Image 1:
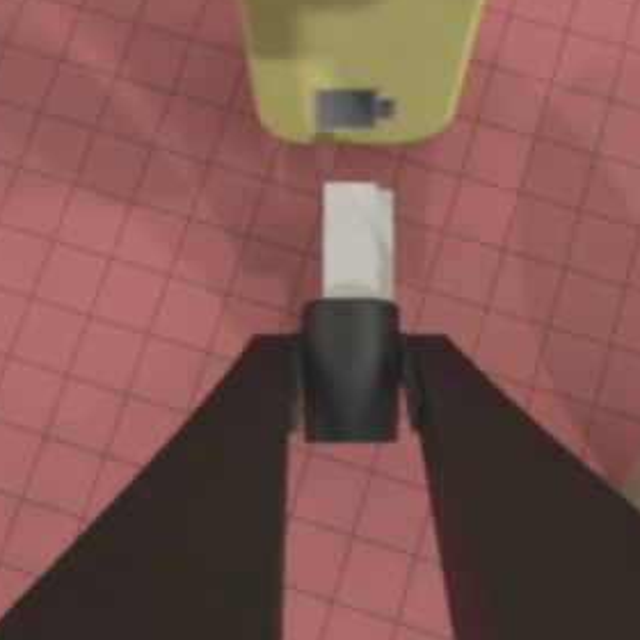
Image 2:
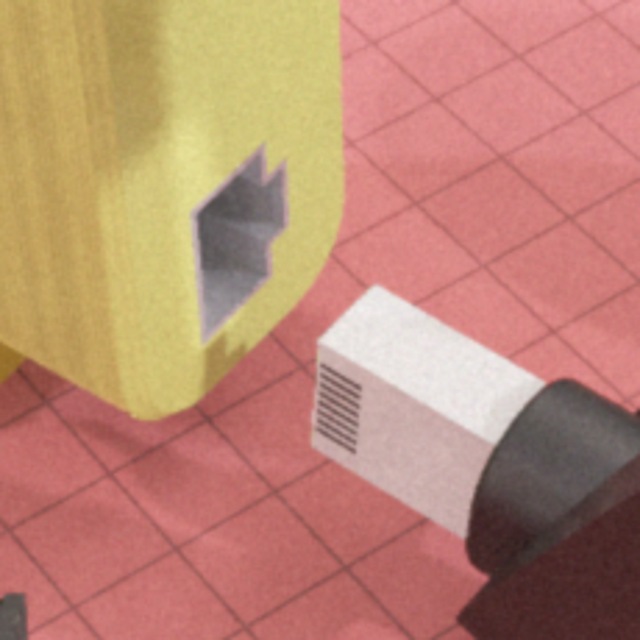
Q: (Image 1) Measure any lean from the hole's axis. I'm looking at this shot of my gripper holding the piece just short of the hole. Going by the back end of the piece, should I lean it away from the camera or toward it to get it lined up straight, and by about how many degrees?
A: Toward the camera, 4°
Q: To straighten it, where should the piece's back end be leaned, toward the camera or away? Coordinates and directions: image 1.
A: It should be leaned toward the camera.
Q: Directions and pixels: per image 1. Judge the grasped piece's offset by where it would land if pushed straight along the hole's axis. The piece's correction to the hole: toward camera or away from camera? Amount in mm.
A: Toward camera, 7 mm.
